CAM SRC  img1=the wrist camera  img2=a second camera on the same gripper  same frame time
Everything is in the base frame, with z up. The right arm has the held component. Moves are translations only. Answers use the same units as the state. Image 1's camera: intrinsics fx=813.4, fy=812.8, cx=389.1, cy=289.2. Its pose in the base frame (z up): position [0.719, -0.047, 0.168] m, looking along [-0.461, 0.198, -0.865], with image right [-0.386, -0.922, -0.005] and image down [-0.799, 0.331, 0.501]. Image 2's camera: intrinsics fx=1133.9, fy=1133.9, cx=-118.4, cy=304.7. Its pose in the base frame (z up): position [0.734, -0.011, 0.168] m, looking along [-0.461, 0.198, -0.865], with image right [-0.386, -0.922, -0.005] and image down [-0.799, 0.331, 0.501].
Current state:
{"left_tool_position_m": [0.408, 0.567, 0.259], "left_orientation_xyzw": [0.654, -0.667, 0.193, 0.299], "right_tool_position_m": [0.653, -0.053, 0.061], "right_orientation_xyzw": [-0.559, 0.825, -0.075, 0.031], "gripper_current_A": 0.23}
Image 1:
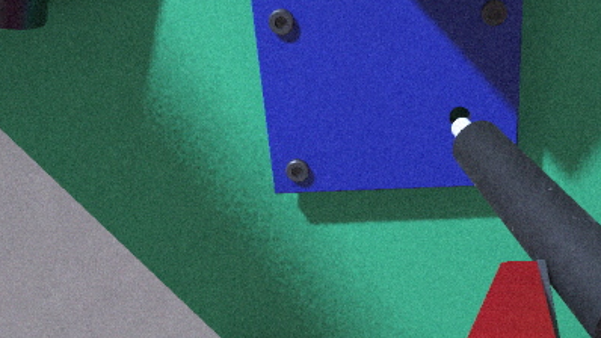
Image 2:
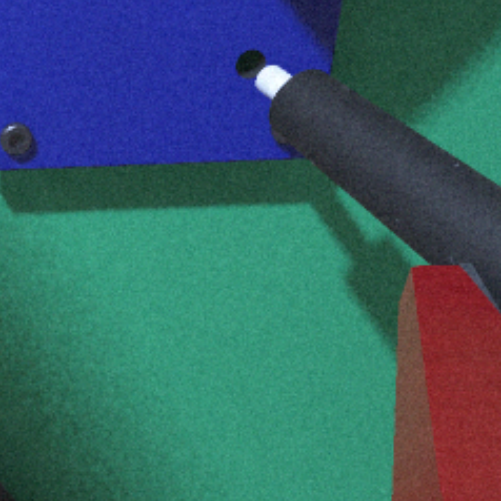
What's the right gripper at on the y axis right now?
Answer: -0.053 m

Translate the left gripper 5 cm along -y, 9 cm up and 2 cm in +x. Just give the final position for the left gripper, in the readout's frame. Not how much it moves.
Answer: [0.428, 0.517, 0.349]
